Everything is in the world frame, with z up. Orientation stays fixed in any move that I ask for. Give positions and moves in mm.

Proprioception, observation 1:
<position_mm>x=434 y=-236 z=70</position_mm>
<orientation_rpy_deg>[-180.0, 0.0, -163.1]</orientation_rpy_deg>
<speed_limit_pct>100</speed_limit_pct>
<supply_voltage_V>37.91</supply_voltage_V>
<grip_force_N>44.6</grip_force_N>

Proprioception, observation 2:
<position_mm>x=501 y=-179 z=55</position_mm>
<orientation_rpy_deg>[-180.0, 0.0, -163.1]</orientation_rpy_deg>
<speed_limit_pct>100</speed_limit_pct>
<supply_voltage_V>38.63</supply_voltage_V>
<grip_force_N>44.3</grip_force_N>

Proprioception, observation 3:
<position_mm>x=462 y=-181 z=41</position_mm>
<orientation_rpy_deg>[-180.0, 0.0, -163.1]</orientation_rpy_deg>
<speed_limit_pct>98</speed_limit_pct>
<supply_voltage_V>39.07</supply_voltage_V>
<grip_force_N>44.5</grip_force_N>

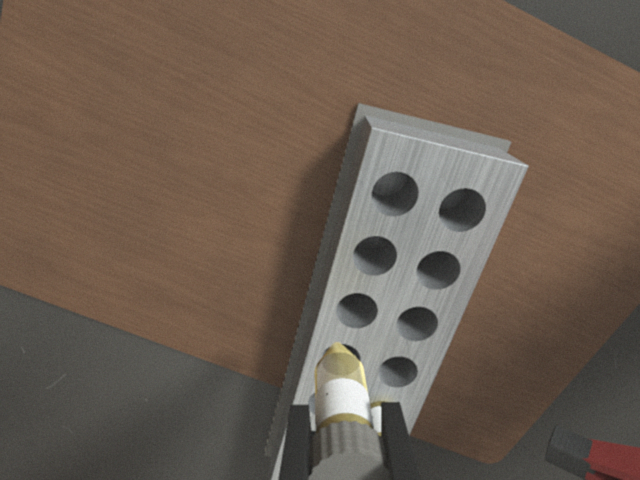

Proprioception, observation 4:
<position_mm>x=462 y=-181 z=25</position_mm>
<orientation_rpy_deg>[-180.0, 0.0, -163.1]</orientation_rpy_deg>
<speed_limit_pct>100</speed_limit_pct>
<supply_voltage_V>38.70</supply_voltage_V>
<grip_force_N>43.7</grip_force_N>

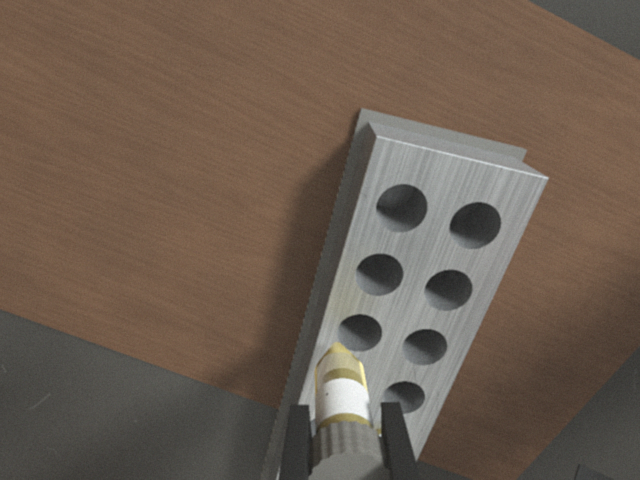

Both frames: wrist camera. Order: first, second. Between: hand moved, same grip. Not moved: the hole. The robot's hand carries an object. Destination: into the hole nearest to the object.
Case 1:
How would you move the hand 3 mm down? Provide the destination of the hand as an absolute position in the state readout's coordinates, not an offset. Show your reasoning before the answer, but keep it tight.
Now at x=462 y=-181 z=25
Move by x=0 y=0 z=-3
x: 462 + 0 = 462
y: -181 + 0 = -181
z: 25 - 3 = 22
=> x=462 y=-181 z=22

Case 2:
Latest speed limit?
100%

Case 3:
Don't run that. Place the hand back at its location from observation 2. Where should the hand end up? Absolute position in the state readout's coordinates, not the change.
x=501 y=-179 z=55
